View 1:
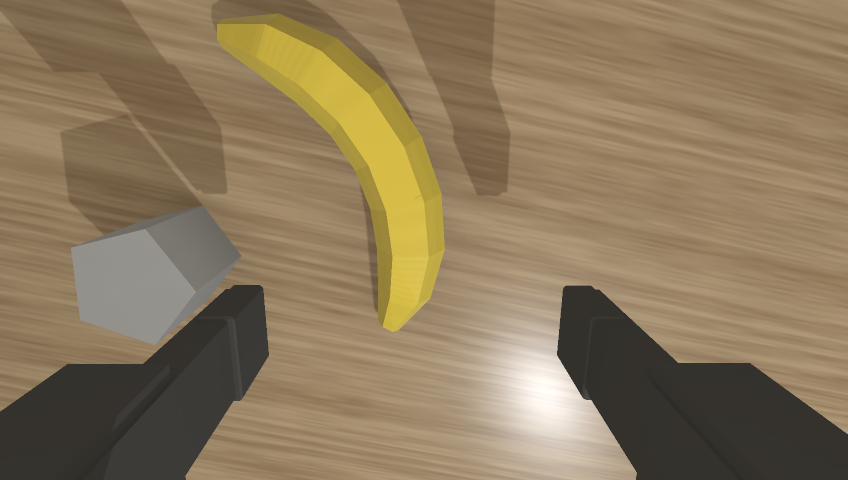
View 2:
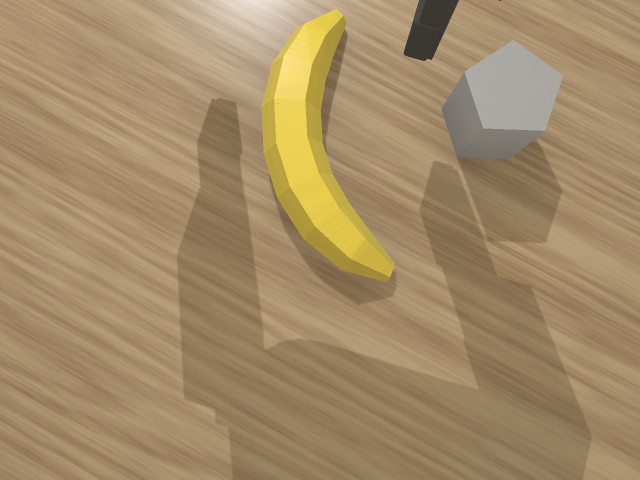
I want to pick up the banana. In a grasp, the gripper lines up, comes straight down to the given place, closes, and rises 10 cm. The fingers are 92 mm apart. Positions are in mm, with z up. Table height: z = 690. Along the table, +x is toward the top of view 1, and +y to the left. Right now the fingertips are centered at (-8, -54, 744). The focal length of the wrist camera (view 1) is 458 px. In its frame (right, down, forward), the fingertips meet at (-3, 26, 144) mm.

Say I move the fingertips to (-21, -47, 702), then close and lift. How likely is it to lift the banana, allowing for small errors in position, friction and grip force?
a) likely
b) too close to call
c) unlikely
b
